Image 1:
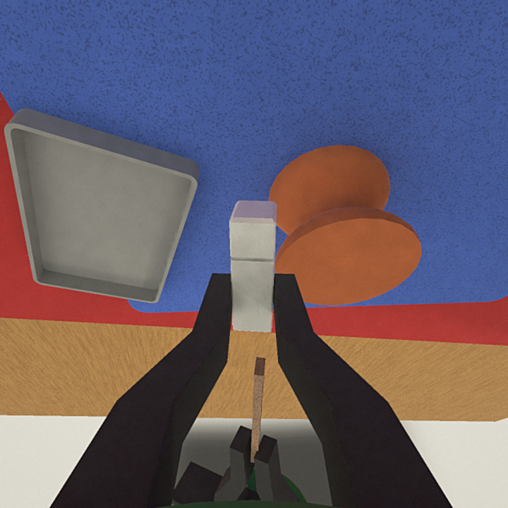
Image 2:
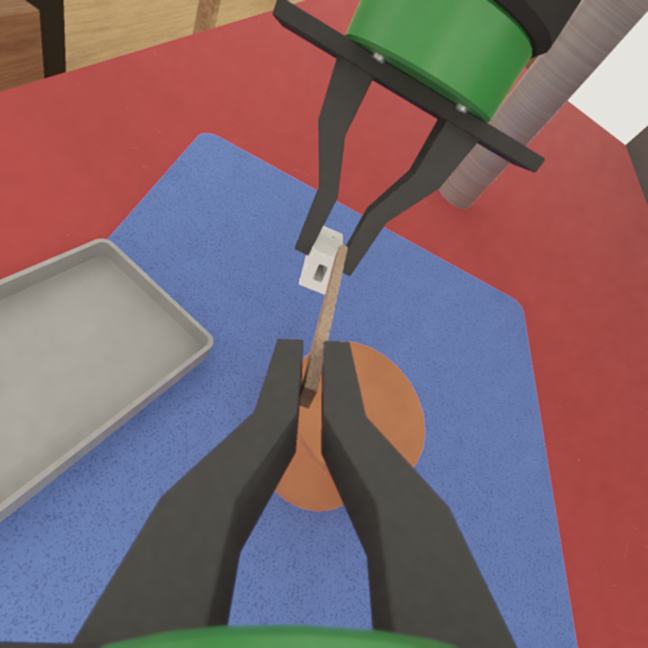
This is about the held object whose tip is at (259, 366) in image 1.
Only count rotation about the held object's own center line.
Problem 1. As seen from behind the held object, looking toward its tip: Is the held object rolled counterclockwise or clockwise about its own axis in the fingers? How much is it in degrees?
clockwise, 16°

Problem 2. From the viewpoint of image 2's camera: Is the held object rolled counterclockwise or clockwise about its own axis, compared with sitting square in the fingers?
clockwise

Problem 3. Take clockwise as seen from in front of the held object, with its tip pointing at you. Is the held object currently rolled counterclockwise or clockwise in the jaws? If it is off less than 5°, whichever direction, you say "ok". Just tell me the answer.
counterclockwise

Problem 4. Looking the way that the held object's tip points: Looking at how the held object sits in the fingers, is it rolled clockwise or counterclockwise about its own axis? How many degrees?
clockwise, 16°
